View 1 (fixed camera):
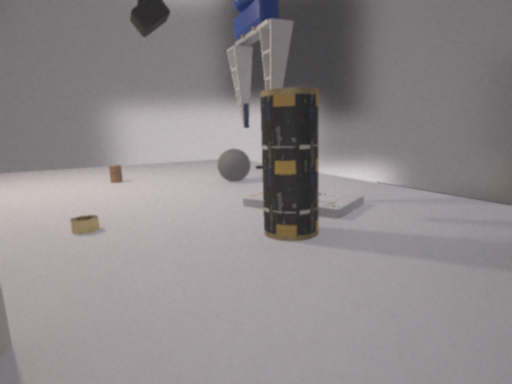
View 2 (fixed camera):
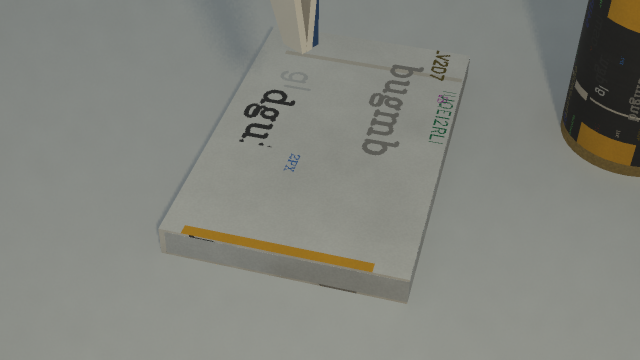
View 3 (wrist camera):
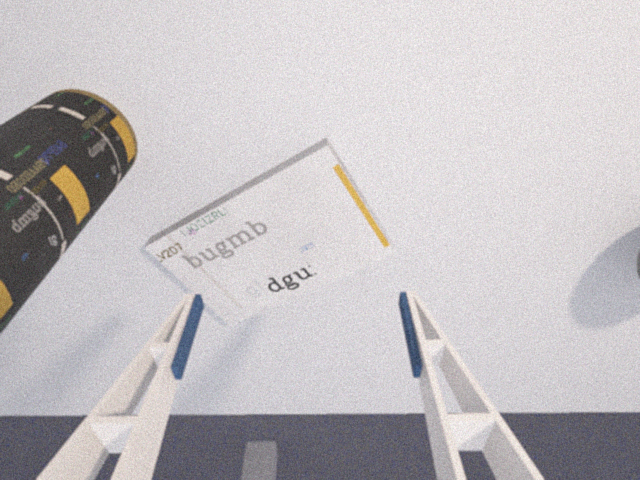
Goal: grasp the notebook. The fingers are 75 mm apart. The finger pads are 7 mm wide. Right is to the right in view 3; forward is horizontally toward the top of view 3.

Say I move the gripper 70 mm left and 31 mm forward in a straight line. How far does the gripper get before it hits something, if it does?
About 49 mm
